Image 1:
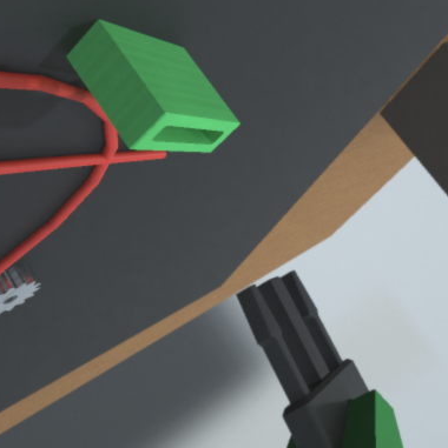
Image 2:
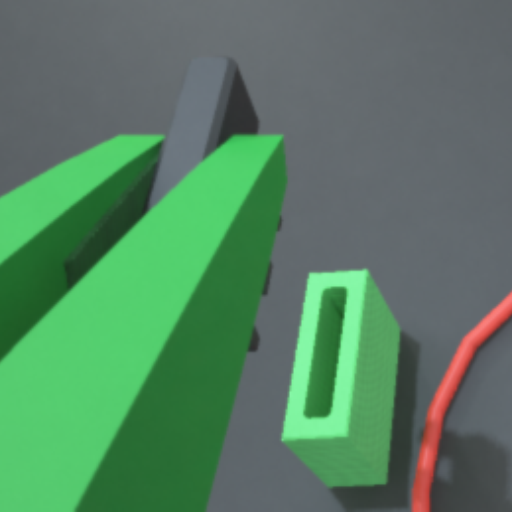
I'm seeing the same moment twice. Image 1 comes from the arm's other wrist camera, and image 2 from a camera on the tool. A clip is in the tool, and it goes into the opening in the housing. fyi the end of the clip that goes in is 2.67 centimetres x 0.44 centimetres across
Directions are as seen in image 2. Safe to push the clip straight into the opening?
No. Swing the clip's back end 8 degrees left, pivoting on its tip. Move the clip 2.5 mm left and 7.0 mm up in the image. Then push it straight in.
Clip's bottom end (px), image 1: (267, 281)
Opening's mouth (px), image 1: (191, 135)
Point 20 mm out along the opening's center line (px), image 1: (233, 194)
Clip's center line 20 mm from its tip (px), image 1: (307, 358)
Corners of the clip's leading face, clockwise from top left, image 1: (234, 294), (250, 285), (295, 269), (282, 277)
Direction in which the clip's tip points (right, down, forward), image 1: [-0.48, -0.85, 0.21]
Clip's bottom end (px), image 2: (257, 281)
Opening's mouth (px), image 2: (326, 349)
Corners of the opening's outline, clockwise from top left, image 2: (322, 287), (348, 285), (330, 417), (302, 419)
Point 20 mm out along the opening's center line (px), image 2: (295, 306)
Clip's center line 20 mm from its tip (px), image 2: (228, 223)
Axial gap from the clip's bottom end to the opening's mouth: 43.9 mm
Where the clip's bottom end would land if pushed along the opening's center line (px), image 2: (333, 382)
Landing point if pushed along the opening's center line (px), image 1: (168, 141)
